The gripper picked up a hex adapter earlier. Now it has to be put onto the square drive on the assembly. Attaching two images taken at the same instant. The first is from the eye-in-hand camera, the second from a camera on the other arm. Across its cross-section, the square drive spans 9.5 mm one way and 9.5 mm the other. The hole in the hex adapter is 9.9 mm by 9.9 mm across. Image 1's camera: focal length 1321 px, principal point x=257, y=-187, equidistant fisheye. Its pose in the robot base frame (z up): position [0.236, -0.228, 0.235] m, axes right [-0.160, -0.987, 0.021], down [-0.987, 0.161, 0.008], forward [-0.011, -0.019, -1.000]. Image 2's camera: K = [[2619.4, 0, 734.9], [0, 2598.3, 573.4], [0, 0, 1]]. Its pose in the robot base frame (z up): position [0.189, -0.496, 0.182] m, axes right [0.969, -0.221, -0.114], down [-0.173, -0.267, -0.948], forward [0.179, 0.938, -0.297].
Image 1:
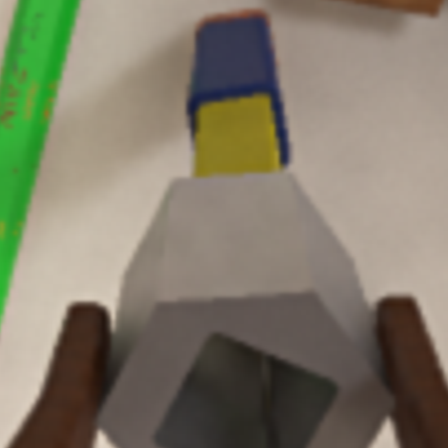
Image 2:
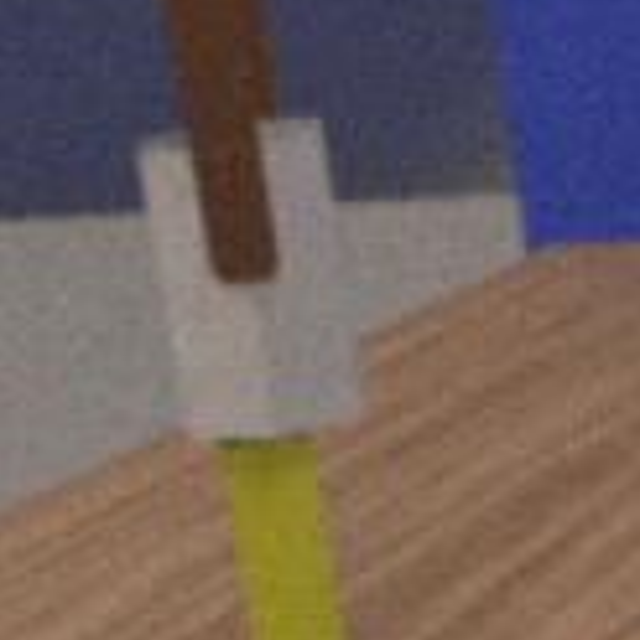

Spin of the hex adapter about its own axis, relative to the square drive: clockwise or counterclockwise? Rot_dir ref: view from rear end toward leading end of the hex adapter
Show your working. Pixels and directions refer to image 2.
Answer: Across its leading end, its midline runs from x=202, y=416 to x=358, y=415
Matched to the square drive, that would run from x=186, y=431 to x=370, y=401
So it's rolled about 35° clockwise
Final answer: Clockwise
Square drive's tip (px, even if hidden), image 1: x=243, y=284
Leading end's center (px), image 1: x=238, y=268
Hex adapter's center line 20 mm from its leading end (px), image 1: x=242, y=357
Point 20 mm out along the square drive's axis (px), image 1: x=246, y=375
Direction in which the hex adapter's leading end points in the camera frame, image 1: [-0.03, -0.01, 1.00]
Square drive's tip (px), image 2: x=261, y=432
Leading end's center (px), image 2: x=279, y=416
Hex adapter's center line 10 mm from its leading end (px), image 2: x=263, y=324
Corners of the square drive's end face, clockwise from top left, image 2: x=214, y=430, x=303, y=415, x=309, y=434, x=217, y=449
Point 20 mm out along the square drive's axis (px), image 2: x=228, y=247
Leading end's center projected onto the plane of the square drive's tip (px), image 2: x=281, y=428
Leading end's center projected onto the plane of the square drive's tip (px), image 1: x=238, y=263
